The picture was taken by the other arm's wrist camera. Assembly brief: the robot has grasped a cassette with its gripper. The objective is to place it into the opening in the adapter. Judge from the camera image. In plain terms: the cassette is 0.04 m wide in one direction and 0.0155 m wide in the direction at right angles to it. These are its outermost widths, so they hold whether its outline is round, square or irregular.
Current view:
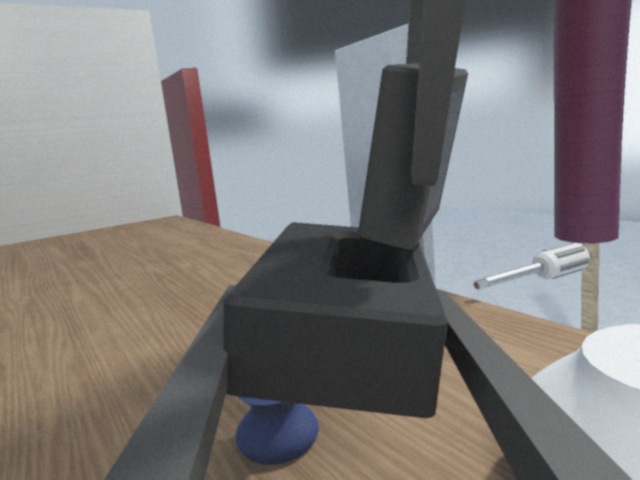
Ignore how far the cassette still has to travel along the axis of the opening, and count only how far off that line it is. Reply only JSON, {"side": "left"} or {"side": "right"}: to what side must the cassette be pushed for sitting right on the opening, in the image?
{"side": "left"}

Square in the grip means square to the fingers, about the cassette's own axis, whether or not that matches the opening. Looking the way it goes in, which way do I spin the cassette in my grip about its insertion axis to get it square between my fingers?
Counterclockwise

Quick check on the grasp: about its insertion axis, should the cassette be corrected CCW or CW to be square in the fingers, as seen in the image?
CCW

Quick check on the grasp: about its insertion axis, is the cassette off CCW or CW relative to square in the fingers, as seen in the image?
CW

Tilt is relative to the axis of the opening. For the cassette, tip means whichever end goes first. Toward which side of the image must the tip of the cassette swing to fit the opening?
Right

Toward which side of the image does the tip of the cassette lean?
Left

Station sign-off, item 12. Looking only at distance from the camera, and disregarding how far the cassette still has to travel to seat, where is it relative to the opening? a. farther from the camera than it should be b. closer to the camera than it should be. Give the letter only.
a

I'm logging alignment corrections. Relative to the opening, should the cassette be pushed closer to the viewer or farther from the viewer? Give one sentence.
It should be pushed closer to the viewer.

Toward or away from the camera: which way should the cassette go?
Toward the camera

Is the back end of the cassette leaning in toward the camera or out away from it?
toward

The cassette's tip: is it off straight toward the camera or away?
Away, by 9°.

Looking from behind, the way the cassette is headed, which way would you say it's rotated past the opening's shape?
Clockwise.
